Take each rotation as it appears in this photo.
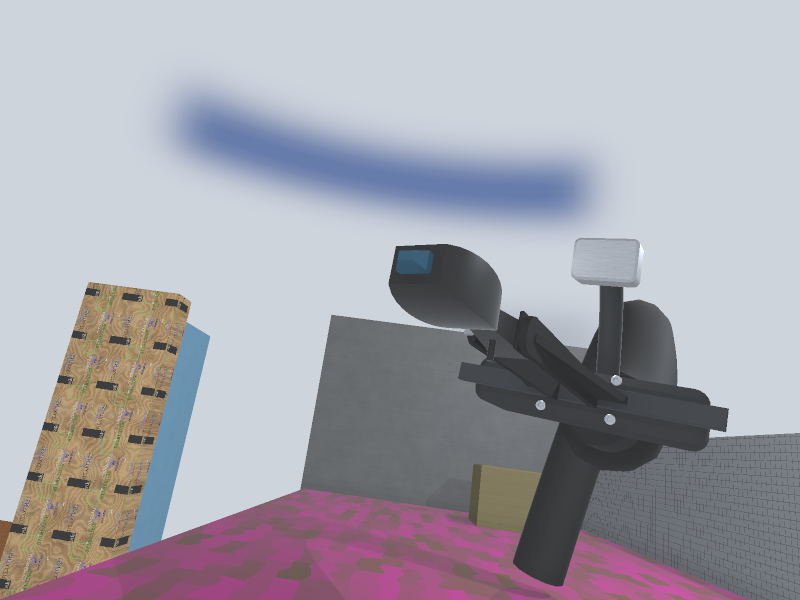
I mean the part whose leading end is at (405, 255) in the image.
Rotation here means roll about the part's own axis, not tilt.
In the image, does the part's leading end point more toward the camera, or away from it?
Toward
